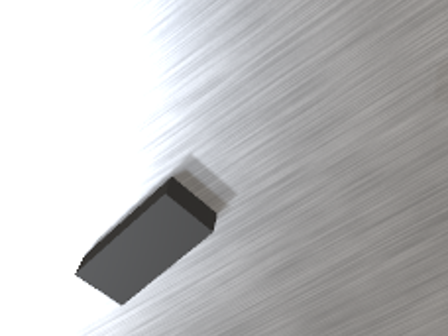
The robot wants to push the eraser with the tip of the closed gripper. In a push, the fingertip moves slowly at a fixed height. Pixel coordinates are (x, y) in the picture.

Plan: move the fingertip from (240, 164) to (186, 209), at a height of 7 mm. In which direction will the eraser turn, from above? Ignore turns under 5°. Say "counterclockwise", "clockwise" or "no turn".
no turn
